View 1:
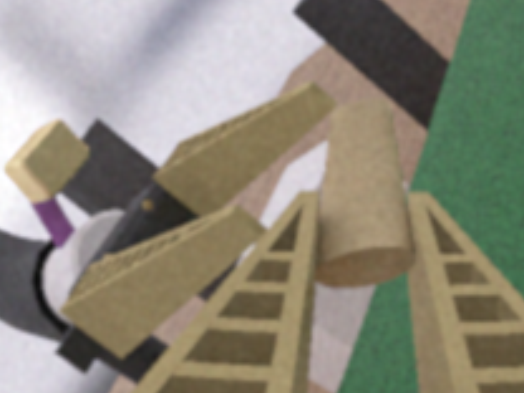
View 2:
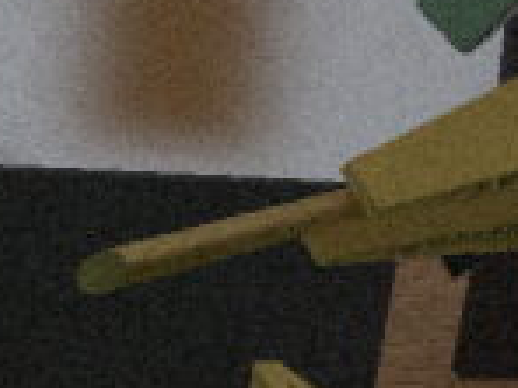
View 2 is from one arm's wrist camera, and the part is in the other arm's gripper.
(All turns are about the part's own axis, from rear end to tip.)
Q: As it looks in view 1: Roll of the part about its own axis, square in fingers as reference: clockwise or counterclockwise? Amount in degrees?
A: counterclockwise, 15°

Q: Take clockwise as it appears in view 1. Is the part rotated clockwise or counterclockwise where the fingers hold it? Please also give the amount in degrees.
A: counterclockwise, 15°

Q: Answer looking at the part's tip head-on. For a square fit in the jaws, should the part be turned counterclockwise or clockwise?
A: counterclockwise

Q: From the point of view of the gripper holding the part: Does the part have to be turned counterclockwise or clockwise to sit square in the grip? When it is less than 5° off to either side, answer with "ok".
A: clockwise
